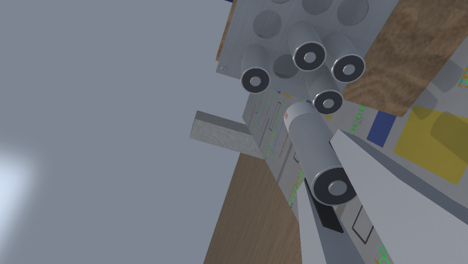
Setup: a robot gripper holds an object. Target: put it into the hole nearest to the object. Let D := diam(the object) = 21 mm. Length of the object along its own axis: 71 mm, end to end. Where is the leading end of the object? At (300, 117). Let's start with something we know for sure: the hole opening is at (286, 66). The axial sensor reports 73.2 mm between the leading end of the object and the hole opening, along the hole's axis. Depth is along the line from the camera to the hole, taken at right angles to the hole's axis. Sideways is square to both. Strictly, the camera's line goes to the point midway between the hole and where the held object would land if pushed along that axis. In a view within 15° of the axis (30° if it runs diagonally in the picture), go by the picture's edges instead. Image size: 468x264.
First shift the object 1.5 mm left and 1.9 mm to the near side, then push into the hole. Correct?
No. Tilt the object's tail end 6° left and 7° to the far side, pivoting on its leading end. Then make that move, and slide it straight in.
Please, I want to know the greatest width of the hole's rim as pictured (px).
27 px
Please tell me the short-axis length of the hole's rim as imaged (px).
24 px
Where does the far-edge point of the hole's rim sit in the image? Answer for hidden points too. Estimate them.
(289, 78)
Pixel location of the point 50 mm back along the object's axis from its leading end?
(323, 160)
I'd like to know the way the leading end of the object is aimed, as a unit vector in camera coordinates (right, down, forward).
[0.05, -0.44, 0.90]
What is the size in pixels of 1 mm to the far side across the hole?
1.1
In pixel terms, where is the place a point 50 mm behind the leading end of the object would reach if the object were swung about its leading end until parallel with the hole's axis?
(314, 173)
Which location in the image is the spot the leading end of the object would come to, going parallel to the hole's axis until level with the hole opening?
(288, 68)
